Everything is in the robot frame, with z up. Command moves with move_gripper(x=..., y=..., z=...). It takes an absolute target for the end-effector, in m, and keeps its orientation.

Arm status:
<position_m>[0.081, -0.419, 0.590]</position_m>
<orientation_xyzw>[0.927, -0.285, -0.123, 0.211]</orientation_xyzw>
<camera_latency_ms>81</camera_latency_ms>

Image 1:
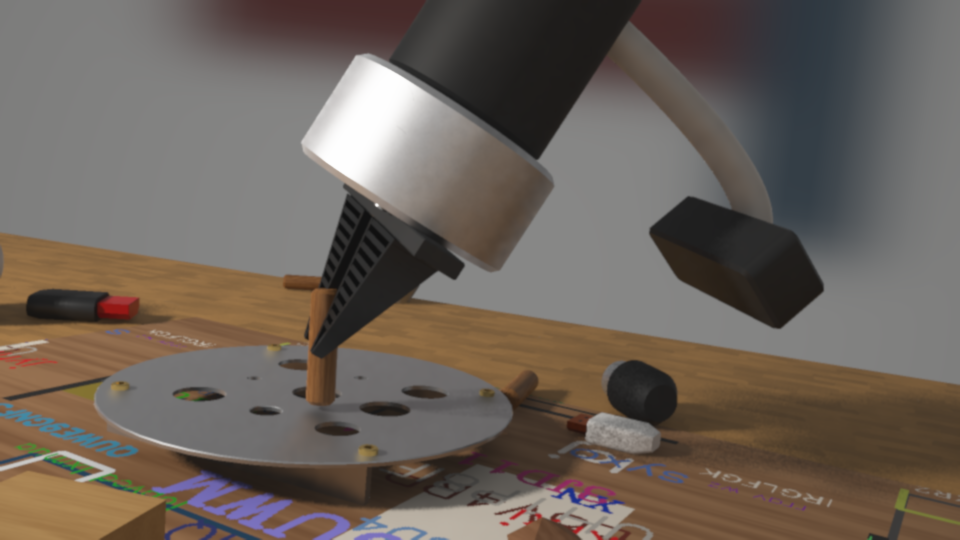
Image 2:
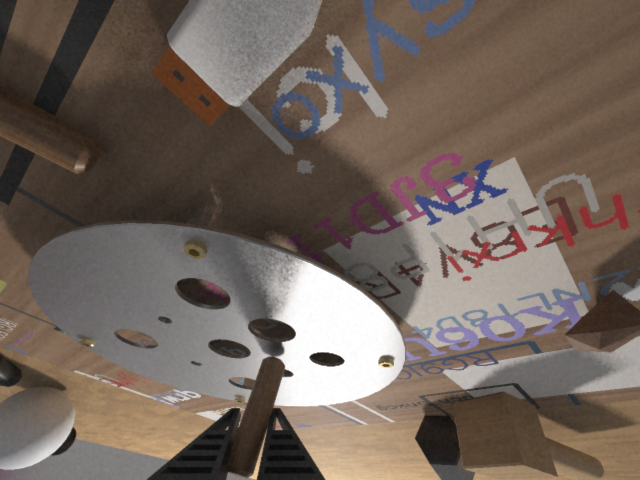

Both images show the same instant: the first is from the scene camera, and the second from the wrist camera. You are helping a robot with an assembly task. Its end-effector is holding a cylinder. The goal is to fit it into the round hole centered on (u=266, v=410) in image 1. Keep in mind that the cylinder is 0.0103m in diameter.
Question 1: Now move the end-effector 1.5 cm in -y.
move_gripper(x=0.081, y=-0.434, z=0.590)
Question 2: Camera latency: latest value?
81 ms
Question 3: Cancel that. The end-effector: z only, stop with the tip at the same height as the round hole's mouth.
move_gripper(x=0.081, y=-0.419, z=0.588)
